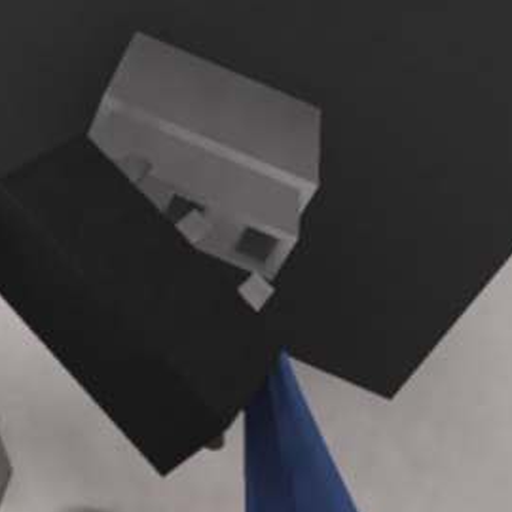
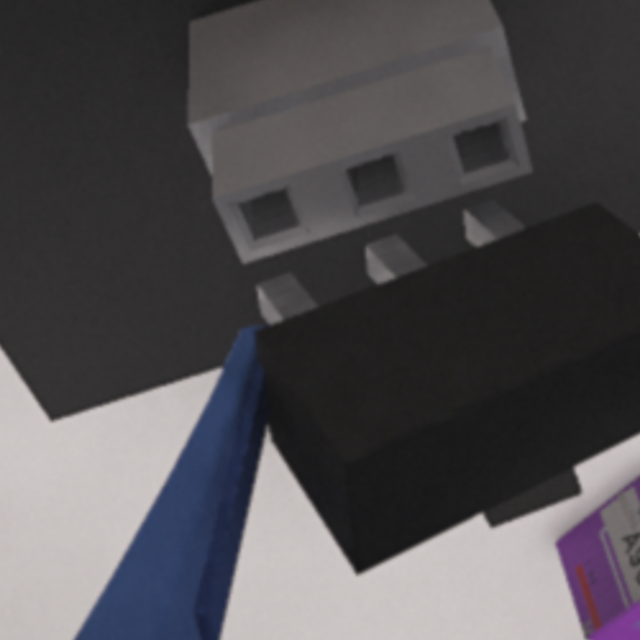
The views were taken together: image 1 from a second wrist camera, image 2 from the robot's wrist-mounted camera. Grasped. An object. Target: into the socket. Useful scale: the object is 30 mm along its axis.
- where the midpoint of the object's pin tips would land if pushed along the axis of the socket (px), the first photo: [202, 200]
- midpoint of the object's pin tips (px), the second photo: [382, 253]
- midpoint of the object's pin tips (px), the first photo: [196, 225]
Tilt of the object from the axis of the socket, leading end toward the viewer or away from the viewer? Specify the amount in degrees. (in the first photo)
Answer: 5° away
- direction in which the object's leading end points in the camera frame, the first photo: [0.53, -0.30, 0.79]
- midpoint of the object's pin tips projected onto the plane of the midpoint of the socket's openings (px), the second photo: [374, 218]
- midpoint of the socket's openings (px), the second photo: [377, 184]
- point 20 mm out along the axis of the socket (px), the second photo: [404, 306]
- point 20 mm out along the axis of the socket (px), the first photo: [160, 304]
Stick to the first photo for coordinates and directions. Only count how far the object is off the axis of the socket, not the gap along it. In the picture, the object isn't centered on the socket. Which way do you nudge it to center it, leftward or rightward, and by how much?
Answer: Leftward, 2.2 mm
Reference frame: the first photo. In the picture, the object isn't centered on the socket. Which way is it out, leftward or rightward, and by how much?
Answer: Rightward, 2.2 mm
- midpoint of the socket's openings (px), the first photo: [183, 216]
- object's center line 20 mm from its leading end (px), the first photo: [125, 288]
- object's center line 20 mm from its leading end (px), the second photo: [483, 360]
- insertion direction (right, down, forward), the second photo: [-0.20, -0.53, 0.82]
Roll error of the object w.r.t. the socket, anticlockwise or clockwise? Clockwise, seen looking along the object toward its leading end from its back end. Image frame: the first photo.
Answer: clockwise
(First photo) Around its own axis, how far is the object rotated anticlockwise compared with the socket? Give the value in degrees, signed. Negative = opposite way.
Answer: -13
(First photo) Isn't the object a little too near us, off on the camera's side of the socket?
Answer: Yes
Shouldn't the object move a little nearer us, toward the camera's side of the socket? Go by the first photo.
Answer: No
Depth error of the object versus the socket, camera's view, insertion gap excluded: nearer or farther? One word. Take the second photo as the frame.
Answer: farther
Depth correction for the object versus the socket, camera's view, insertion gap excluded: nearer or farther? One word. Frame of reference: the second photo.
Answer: nearer
